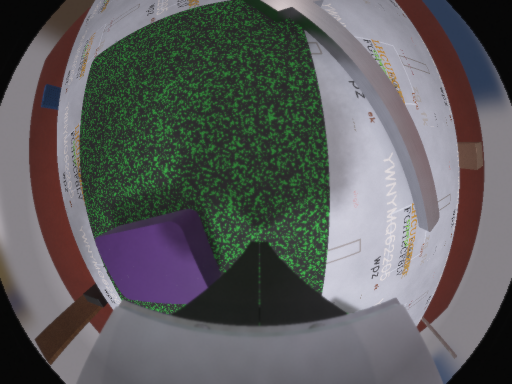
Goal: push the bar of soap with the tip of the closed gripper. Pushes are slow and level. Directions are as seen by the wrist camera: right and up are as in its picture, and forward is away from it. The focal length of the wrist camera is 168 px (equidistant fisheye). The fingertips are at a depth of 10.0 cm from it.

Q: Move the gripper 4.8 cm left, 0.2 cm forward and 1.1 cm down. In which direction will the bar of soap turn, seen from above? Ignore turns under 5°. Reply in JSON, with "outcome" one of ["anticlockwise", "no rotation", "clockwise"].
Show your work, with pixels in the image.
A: The push goes from [259, 243] to [188, 255].
In the image, it goes mostly left.
The center of mass is at [151, 261].
The push's line passes through the center of mass.
Pushing left, through the center of mass, slides it with almost no turn.
Answer: {"outcome": "no rotation"}

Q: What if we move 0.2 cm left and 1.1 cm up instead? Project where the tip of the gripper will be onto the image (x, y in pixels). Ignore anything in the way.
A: [256, 227]

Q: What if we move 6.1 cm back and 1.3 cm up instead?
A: [263, 266]
